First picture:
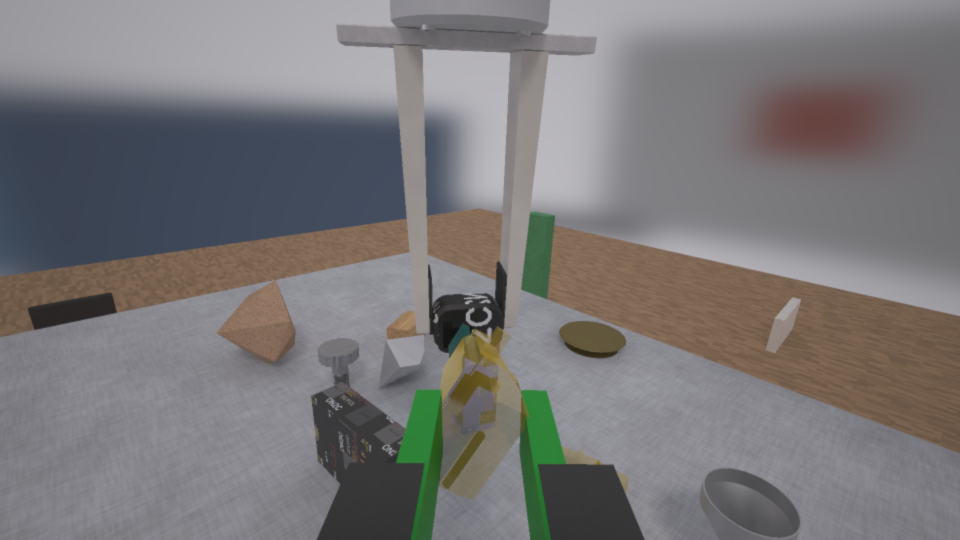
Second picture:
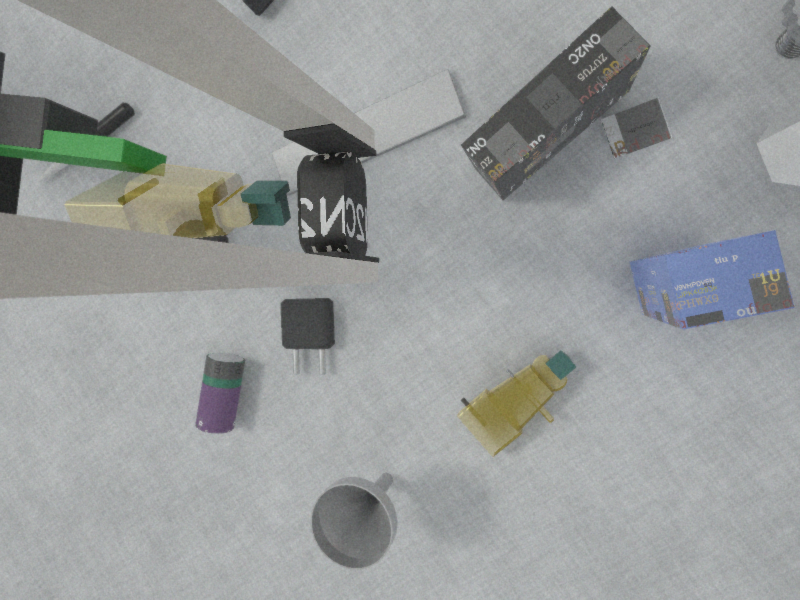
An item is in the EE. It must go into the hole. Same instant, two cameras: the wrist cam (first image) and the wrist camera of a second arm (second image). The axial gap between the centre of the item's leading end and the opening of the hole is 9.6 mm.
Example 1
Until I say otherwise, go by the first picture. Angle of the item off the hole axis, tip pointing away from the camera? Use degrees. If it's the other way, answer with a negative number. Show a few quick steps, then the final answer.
Tip at [467, 340]
50 mm back along its center line: [477, 405]
If it were straight, that would be at [489, 405]
The difference has a component of 2.8 px nearer to the camera
At about 2.49 px/mm, that's 2.8 / 2.49 = 1.1 mm
Its tail end leans asin(1.1 / 50) = 1° that way, so its tip points further from the camera
Final answer: 1
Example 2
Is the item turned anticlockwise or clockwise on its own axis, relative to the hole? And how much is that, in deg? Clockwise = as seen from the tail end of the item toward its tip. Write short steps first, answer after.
Across its tip, its midline runs from [456, 334] to [478, 346]
Matched to the hole, that would run from [454, 340] to [480, 339]
So it's rolled about 32° clockwise
Final answer: Clockwise, 32°
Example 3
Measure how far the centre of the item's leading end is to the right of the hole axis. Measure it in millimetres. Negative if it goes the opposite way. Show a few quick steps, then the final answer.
Tip at [467, 340], hole at [457, 334]
Gap along the axis ≈ 9.6 mm
Pushed straight in, it lands at [464, 331]
Its miss has a component of 7.7 px to the right
Scale that way ≈ 2.12 px/mm
Offset = 7.7 / 2.12 = 3.6 mm
Final answer: 3.6
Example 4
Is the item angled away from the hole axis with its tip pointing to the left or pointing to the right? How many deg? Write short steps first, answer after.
Tip at [467, 340]
50 mm back along its center line: [477, 405]
If it were straight, that would be at [489, 405]
The difference has a component of 11.5 px to the left
At about 2.96 px/mm, that's 11.5 / 2.96 = 3.9 mm
Its tail end leans asin(3.9 / 50) = 4° that way, so its tip points to the right
Final answer: Right, 4°
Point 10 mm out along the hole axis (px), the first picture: [460, 343]
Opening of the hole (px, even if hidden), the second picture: [312, 193]
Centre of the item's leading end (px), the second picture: [284, 205]
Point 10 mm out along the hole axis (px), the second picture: [285, 195]
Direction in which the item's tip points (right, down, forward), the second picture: [0.97, 0.06, -0.22]
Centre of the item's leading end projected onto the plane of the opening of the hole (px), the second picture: [311, 203]
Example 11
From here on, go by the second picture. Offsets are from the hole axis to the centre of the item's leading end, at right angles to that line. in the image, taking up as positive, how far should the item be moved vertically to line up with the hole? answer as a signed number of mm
+3.1 mm
